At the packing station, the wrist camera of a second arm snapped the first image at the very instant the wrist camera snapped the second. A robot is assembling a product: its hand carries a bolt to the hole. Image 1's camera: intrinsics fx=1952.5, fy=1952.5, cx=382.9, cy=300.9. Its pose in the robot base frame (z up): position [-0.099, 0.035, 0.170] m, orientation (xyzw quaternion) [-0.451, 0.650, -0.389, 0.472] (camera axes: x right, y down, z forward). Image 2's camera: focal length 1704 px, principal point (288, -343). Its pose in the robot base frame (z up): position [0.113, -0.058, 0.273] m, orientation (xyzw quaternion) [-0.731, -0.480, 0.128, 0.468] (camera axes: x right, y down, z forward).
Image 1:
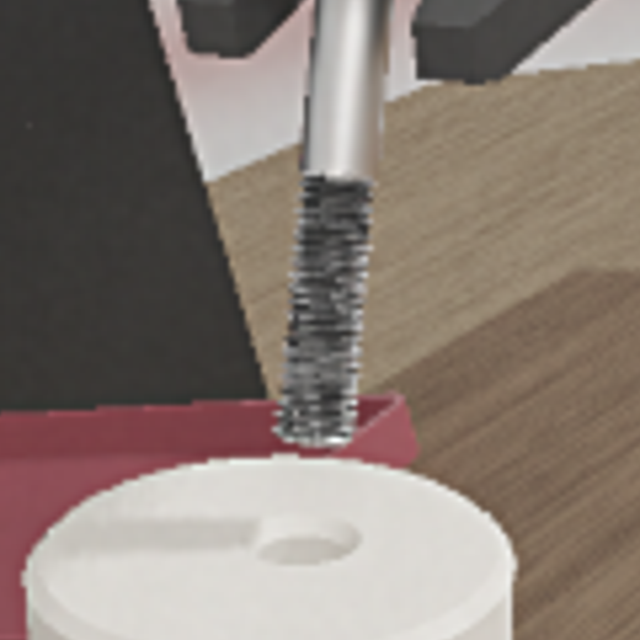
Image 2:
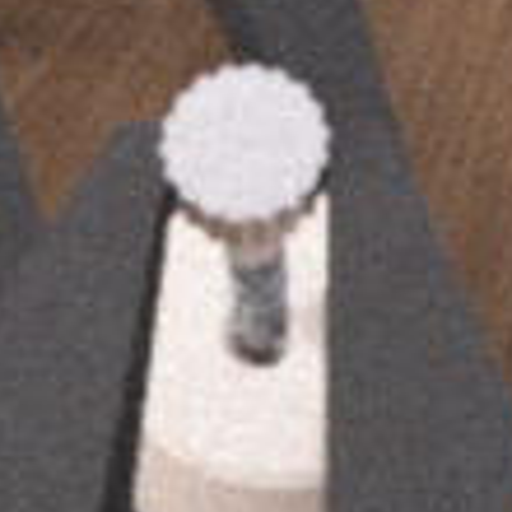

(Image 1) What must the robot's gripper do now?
Tilt the bolt's tail end 6.3° left and 9.5° closer to the camera, pivoting on its leading end. Move the bolt 1.1 mm left and 2.5 mm closer to the camera. Then push it straight in.

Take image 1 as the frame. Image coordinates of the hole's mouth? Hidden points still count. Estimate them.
(300, 539)

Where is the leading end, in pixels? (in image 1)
(314, 437)

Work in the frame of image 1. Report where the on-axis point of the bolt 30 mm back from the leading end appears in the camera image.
(351, 32)

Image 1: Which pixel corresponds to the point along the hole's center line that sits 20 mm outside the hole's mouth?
(295, 282)

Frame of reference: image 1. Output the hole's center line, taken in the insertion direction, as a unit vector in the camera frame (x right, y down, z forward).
[0.01, 0.95, 0.31]

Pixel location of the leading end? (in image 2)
(261, 318)

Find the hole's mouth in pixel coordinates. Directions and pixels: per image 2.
(262, 333)

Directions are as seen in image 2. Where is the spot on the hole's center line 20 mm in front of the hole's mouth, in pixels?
(261, 218)

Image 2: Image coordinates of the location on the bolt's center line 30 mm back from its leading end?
(249, 187)

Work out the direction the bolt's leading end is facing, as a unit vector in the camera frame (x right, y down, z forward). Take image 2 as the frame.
[0.03, 0.68, 0.74]

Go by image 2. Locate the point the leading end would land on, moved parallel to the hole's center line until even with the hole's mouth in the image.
(262, 357)

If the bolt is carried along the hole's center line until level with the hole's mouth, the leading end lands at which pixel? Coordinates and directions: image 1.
(315, 524)
